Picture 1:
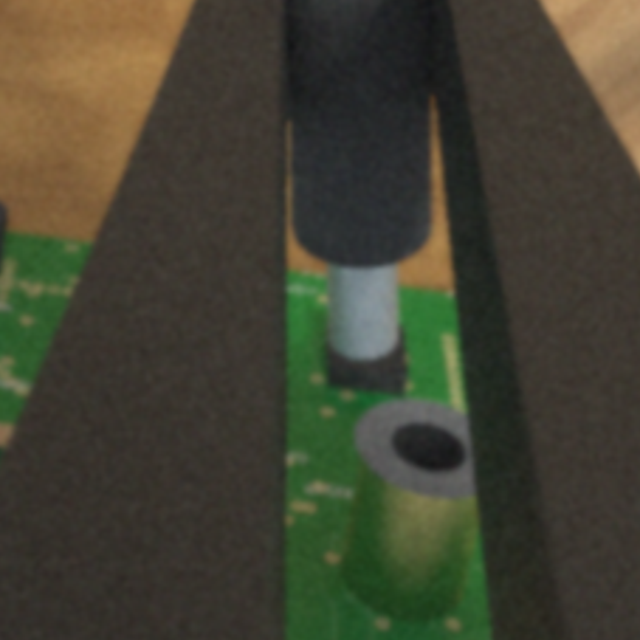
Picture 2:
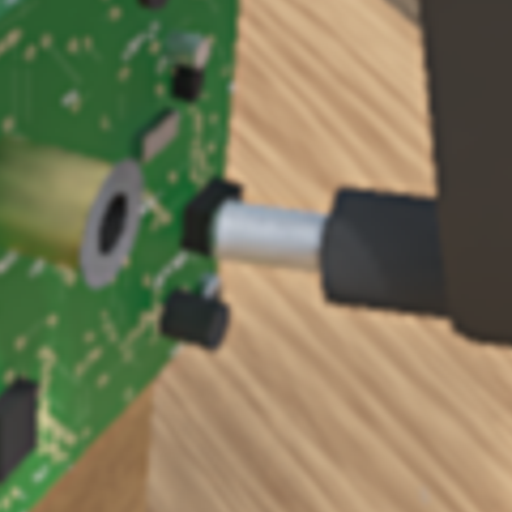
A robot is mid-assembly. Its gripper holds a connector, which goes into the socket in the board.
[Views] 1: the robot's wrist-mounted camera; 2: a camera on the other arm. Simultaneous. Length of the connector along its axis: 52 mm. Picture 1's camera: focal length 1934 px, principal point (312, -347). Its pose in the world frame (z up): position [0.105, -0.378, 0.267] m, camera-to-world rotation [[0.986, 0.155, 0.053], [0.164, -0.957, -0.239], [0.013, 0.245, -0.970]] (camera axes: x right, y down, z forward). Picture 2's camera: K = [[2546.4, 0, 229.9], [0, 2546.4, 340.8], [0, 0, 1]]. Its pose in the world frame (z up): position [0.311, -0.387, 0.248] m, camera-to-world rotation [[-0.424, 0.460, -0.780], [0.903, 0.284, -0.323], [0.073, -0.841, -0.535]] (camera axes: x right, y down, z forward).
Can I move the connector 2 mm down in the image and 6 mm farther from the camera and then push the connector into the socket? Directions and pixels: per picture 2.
No. That move goes the wrong way. Tilt the connector's tail end 9° down in the image and 7° closer to the camera, pivoting on its tip. Shift the connector 2 mm down in the image and 6 mm closer to the camera. Then slide it straight in.
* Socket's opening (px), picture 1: (428, 447)
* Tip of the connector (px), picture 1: (363, 344)
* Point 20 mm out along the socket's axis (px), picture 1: (475, 224)
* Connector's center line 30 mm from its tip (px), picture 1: (359, 6)
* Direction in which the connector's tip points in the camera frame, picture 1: [0.02, 0.95, 0.32]
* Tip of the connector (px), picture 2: (216, 230)
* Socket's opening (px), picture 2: (112, 223)
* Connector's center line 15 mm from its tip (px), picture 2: (377, 250)
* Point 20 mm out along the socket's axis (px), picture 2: (316, 285)
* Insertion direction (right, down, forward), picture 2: [-0.90, -0.28, 0.32]
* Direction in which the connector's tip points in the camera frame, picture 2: [-0.97, -0.13, 0.22]
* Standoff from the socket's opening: 7 mm
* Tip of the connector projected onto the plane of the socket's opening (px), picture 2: (144, 208)
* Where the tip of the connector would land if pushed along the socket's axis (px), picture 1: (347, 424)

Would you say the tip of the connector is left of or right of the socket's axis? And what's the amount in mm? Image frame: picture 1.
Left, 7 mm
